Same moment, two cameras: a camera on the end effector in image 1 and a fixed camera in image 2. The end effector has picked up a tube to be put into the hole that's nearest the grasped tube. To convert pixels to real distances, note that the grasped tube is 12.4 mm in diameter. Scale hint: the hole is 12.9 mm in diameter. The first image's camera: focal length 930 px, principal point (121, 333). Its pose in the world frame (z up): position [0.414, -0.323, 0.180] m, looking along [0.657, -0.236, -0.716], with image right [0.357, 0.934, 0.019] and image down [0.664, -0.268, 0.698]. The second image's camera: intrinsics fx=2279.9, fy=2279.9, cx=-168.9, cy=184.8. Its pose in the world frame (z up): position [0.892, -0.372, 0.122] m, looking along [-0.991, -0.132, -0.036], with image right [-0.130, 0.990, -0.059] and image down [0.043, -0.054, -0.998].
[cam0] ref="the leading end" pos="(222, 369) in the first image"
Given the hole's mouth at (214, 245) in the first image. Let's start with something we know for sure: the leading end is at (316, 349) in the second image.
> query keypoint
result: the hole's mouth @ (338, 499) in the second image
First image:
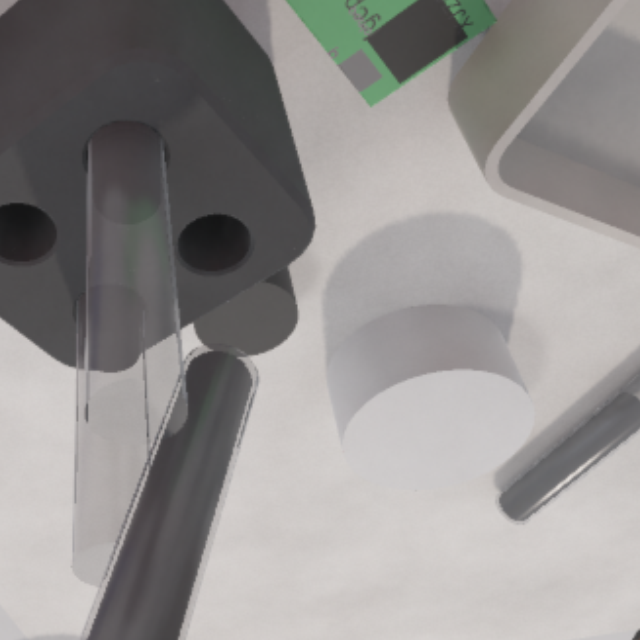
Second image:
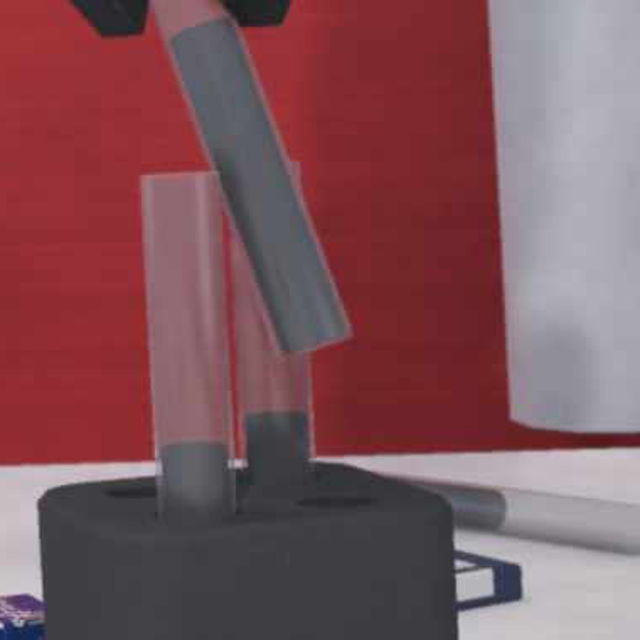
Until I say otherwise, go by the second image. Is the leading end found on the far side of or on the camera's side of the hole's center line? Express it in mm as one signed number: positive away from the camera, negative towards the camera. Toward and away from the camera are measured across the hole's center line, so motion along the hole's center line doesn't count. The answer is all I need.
-4.8
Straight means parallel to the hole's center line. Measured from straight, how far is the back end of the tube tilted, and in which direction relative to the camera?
7°, away from the camera
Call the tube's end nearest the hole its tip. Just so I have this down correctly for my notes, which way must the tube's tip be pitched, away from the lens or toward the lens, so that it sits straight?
Away
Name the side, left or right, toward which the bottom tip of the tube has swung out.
right
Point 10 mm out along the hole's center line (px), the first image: (219, 283)
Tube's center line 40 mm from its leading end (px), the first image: (154, 575)
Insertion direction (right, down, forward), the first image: [-0.02, -0.70, 0.72]
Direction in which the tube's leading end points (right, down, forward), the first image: [0.30, -0.64, 0.71]
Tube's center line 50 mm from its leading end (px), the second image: (210, 58)
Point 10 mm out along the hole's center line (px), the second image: (334, 438)
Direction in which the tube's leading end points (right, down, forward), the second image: [0.32, 0.94, -0.15]
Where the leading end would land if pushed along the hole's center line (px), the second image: (324, 505)
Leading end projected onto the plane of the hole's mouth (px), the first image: (208, 268)
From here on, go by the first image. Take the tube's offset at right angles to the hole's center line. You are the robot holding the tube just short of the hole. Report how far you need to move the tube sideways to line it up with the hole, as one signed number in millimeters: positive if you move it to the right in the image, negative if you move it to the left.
+1.6 mm
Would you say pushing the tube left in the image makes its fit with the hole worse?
Yes
